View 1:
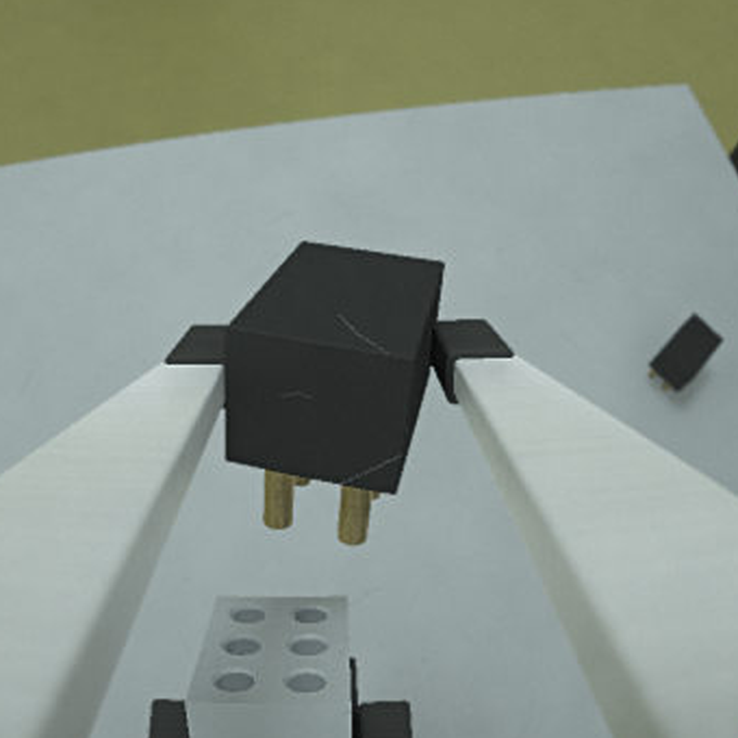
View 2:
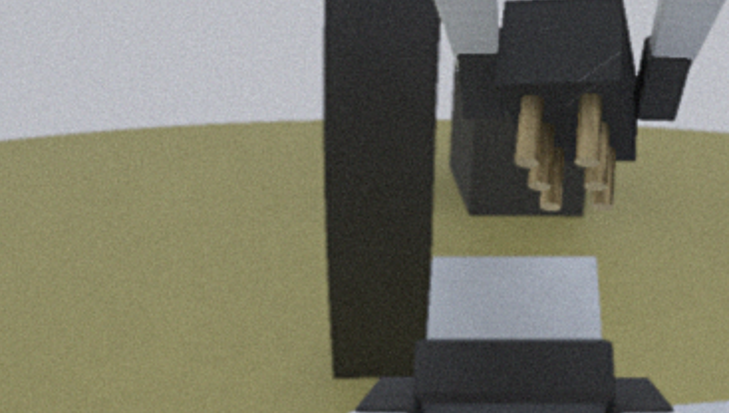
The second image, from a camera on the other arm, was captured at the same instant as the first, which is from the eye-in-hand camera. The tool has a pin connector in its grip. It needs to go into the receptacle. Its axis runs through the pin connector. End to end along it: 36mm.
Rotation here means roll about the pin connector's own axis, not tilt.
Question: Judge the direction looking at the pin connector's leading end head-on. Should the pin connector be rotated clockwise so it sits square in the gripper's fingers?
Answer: Yes
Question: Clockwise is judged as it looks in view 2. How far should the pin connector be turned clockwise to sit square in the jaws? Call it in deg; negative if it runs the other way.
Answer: 14
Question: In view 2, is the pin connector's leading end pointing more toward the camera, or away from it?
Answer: Toward
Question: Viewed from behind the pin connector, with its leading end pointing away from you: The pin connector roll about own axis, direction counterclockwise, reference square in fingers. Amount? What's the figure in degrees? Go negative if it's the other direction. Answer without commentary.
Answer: -14
